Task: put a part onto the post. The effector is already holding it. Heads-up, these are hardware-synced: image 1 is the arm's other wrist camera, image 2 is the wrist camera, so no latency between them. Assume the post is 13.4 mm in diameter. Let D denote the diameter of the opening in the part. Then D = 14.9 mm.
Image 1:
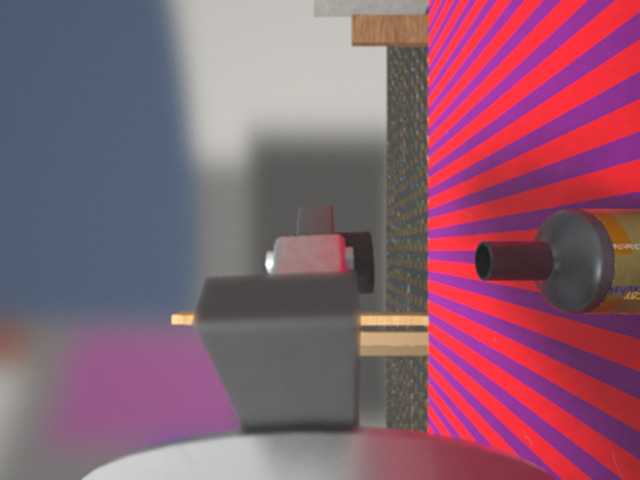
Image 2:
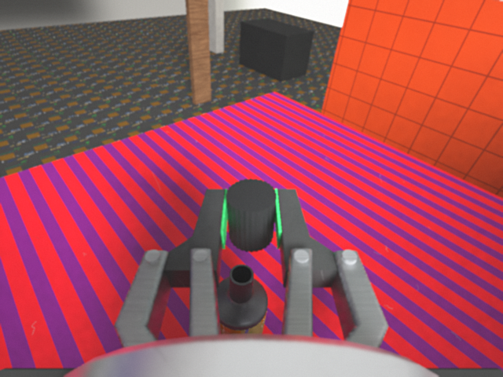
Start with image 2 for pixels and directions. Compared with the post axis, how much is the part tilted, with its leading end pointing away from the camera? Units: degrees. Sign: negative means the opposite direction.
0
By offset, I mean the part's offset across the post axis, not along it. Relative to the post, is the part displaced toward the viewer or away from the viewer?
Toward the viewer
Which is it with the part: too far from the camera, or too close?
Too close to the camera, 4 mm.
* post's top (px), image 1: (482, 260)
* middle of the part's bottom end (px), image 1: (370, 262)
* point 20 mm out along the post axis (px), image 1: (422, 260)
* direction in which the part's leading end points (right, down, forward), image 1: [1.00, -0.04, -0.04]
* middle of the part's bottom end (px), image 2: (251, 234)
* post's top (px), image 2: (241, 274)
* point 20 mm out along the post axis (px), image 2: (243, 251)
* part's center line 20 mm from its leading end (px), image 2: (251, 201)
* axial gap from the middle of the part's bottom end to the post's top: 38 mm
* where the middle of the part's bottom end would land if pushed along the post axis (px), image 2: (246, 280)
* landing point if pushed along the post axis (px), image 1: (489, 262)
